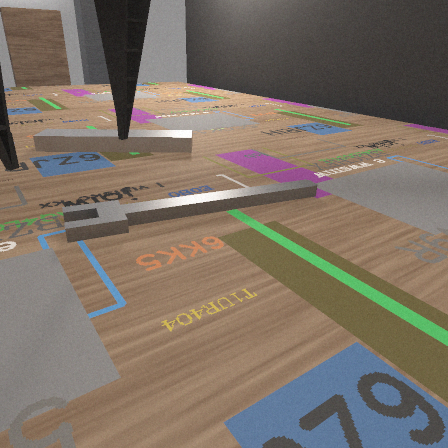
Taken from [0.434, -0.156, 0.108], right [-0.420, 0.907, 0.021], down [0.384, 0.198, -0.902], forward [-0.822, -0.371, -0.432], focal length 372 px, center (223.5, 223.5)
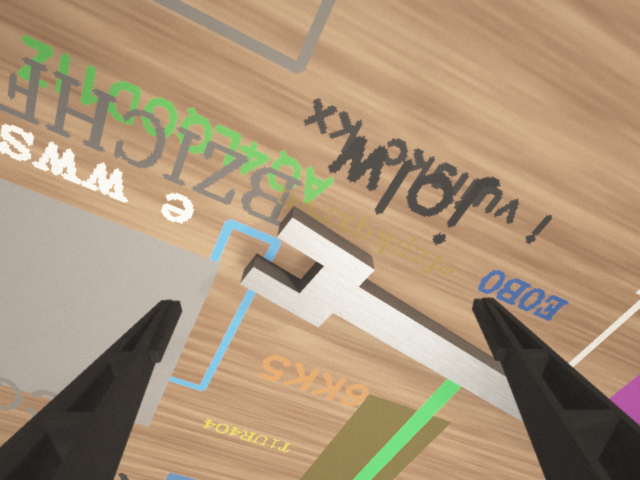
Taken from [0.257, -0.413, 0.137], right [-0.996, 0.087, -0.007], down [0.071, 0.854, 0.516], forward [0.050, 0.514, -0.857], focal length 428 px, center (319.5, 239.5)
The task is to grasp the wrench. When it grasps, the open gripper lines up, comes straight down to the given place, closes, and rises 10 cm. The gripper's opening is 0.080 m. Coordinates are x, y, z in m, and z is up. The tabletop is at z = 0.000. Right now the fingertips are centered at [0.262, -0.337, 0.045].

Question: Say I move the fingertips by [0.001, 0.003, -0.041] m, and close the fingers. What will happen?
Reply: It swings in the fingers, since they grip too far from its center of mass.
